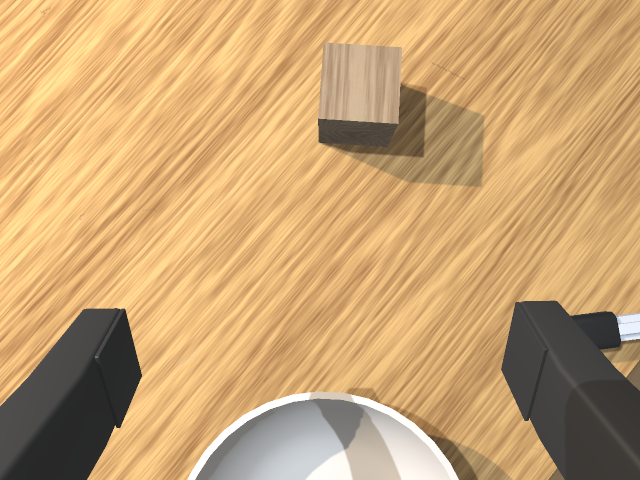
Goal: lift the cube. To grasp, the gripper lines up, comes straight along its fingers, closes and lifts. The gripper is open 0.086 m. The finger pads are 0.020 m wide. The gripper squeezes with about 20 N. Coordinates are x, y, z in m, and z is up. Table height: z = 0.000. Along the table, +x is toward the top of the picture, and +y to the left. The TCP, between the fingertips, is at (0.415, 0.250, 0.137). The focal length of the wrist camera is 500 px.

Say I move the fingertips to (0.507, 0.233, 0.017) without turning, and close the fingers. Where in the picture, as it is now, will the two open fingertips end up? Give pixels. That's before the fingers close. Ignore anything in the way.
(266, 127) and (442, 124)

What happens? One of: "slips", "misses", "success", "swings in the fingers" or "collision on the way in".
success

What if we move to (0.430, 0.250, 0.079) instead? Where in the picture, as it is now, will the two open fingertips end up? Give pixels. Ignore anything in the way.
(197, 282) and (443, 278)

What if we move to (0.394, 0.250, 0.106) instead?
(172, 406) and (469, 401)
